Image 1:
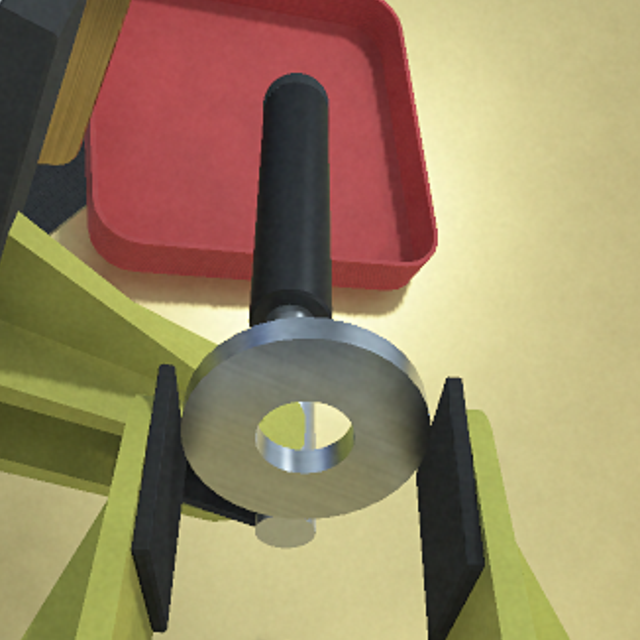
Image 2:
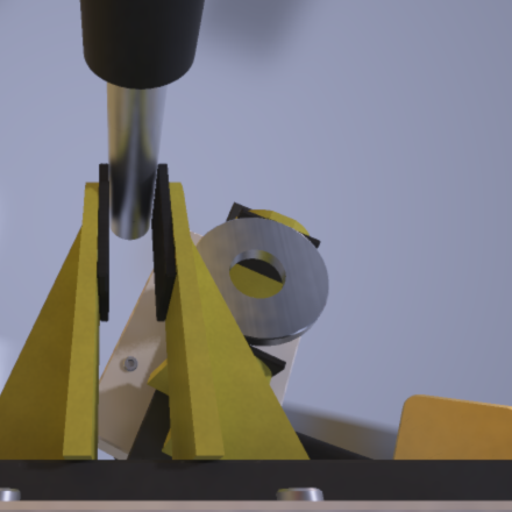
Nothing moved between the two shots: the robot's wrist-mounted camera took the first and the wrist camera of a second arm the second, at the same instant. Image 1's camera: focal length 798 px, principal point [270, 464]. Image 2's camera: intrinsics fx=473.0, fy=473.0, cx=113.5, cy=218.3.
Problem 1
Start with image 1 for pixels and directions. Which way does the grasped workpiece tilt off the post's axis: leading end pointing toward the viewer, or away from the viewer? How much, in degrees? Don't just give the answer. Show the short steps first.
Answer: If it were straight, the grasped workpiece would be seen about 49° from end-on
It's seen about 43° from end-on
Its rear end leans 49 - 43 = 6° toward the viewer, so its leading end points away from the viewer
Answer: Away, 6°
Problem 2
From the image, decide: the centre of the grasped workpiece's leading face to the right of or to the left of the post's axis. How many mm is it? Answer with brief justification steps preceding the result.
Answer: Leading end at [304, 415], post at [285, 532]
Gap along the axis ≈ 2.3 mm
Pushed straight on, it lands at [304, 403]
Its miss has a component of 17.0 px to the right
Scale that way ≈ 6.52 px/mm
Offset = 17.0 / 6.52 = 2.6 mm
Answer: Right, 2.6 mm
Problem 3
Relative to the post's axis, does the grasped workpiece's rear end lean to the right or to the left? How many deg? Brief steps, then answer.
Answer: Leading end at [304, 415]
10 mm back along its center line: [305, 469]
If it were straight, that would be at [304, 475]
The difference has a component of 1.2 px to the right
At about 7.87 px/mm, that's 1.2 / 7.87 = 0.2 mm
Its rear end leans asin(0.2 / 10) = 1° that way, so its leading end points to the left
Answer: Right, 1°
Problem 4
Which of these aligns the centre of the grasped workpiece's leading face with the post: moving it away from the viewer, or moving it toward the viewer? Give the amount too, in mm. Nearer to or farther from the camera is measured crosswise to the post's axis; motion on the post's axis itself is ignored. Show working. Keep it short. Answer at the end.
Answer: Image 1: leading end at [304, 415], post at [285, 532]
Image 2: leading end at [257, 273], post at [129, 222]
Let g be the gap along the axis, d the offset away from image 1's camera, and s the offset to the right in image 1
s ≈ 2.6 mm
In image 1 it looks -15.7 mm out along the axis: 0.85 g + 0.53 d - 0.01 s = -15.7
In image 2 it looks 31.2 mm across the axis (right is positive): -0.91 d + 0.41 s = 31.2
Solving: g = 2.2 mm, d = -33.1 mm
Answer: Away, 33.1 mm
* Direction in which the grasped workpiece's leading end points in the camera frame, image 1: [0.02, -0.72, 0.69]
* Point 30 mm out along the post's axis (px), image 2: [126, 273]
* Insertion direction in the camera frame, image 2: [0.00, -0.53, -0.85]
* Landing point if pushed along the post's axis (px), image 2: [259, 269]
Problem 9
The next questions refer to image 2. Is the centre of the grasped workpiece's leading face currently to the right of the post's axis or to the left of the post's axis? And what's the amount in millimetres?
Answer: Right, 33.0 mm
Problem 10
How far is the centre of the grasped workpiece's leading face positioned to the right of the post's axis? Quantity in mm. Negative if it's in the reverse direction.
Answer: 33.0
